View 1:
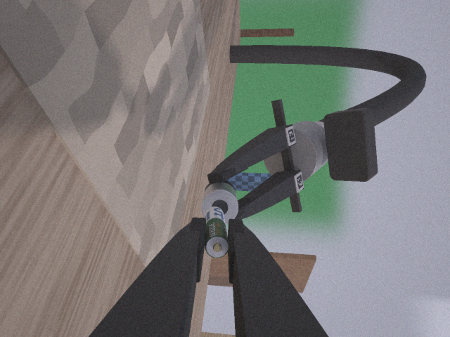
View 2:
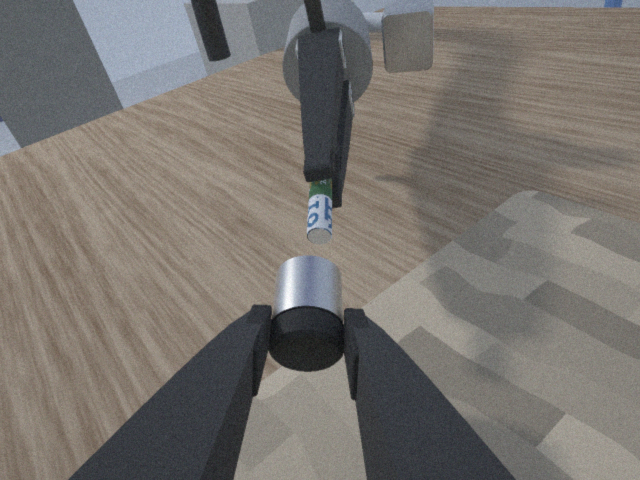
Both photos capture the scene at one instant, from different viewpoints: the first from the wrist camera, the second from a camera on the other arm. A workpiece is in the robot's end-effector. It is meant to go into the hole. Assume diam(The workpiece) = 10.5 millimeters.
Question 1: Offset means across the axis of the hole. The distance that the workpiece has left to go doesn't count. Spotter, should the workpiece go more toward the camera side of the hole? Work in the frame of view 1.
No
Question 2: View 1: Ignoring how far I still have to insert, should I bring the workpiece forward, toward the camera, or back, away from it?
I should bring it back.
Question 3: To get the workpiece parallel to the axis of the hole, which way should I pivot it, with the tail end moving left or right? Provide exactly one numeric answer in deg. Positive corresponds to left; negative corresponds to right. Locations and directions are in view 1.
3
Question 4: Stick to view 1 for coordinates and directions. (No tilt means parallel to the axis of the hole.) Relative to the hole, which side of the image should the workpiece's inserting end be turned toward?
Right
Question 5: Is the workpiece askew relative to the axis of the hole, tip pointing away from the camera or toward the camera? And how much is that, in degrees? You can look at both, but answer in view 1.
1 degree away
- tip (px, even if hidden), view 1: [214, 215]
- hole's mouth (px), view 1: [219, 207]
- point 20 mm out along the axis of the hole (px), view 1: [219, 218]
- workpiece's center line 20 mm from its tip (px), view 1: [215, 227]
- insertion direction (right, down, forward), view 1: [0.00, -0.19, 0.98]
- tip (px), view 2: [319, 236]
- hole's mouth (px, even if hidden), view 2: [308, 277]
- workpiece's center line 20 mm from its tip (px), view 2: [320, 203]
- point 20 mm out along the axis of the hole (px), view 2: [310, 239]
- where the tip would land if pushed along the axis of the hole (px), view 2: [318, 281]
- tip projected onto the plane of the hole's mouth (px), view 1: [215, 203]
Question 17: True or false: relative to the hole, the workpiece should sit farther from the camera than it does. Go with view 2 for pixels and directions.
False
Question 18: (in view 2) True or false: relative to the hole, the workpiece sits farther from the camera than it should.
True
